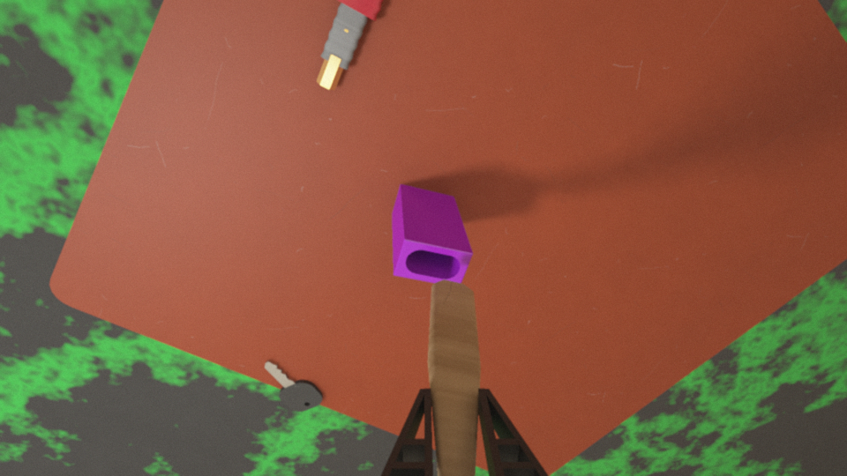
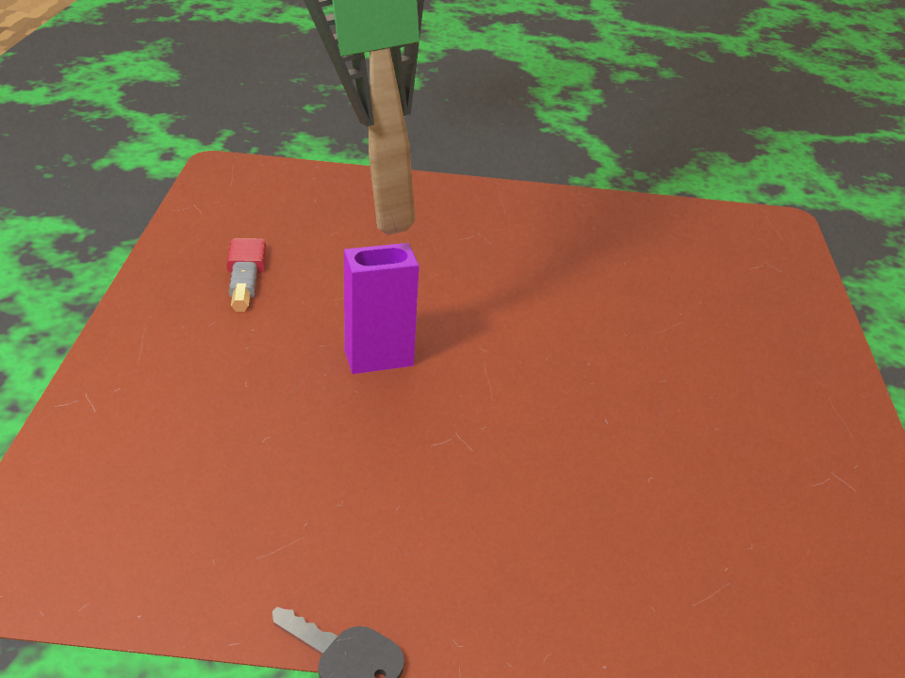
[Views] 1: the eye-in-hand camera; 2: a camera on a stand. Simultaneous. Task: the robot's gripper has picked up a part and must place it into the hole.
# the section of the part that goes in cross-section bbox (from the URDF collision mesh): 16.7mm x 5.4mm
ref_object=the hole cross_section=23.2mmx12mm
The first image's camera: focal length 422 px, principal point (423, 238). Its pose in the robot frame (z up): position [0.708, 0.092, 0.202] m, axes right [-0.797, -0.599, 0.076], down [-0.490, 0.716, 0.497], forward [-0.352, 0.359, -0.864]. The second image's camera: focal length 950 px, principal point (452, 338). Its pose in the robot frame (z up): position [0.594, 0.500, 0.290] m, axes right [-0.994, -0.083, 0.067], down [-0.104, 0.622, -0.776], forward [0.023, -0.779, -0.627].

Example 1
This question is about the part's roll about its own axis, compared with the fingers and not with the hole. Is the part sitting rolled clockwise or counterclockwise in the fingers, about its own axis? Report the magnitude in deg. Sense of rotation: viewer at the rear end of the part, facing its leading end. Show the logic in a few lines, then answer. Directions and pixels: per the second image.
Across its leading end, its midline runs from (385, 233) to (408, 228)
Square in the fingers, that would run from (386, 234) to (407, 226)
So it's rolled about 13° clockwise
So: clockwise, 13°

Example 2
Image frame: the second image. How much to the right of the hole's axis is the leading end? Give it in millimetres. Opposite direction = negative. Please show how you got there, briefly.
Leading end at (397, 230), hole at (381, 256)
Gap along the axis ≈ 12.3 mm
Pushed straight in, it lands at (396, 254)
Its miss has a component of 14.8 px right
Scale that way ≈ 2.31 px/mm
Offset = 14.8 / 2.31 = 6.4 mm
So: 6.4

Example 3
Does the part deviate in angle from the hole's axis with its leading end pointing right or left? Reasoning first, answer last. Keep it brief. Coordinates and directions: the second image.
Leading end at (397, 230)
50 mm back along its center line: (387, 127)
If it were straight, that would be at (400, 123)
The difference has a component of 13.6 px left
At about 2.56 px/mm, that's 13.6 / 2.56 = 5.3 mm
Its rear end leans asin(5.3 / 50) = 6° that way, so its leading end points right
So: right

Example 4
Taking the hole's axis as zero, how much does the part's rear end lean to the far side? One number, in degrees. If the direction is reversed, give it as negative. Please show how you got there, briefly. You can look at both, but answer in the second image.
If it were straight, the part would be seen about 57° from end-on
It's seen about 54° from end-on
Its rear end leans 57 - 54 = 3° to the near side, so its leading end points to the far side
So: -3

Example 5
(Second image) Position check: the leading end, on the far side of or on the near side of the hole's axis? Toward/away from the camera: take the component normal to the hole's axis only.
far side

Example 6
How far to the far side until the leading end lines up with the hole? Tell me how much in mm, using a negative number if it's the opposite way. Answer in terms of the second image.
-1.9
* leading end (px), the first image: (452, 284)
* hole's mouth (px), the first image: (433, 264)
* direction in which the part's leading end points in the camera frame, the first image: [0.05, -0.50, 0.86]
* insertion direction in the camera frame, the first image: [-0.08, -0.50, 0.86]
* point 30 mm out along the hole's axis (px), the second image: (382, 196)
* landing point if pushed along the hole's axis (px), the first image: (448, 267)

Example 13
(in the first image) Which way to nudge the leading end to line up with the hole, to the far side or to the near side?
near side

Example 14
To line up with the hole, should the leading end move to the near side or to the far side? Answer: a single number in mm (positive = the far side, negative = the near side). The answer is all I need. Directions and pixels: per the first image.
-2.7
